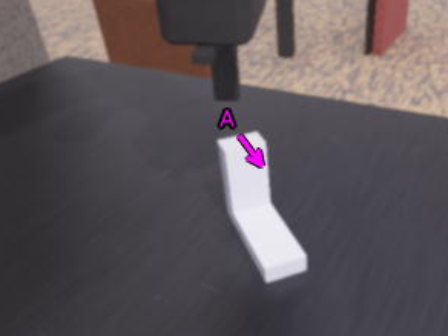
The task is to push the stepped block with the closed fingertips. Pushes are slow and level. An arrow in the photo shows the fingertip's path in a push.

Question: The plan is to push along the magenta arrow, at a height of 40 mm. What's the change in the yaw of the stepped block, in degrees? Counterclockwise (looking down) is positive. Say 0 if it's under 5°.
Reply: -12

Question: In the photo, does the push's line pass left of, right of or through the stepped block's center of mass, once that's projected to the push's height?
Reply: Right of it

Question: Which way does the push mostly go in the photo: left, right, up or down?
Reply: down
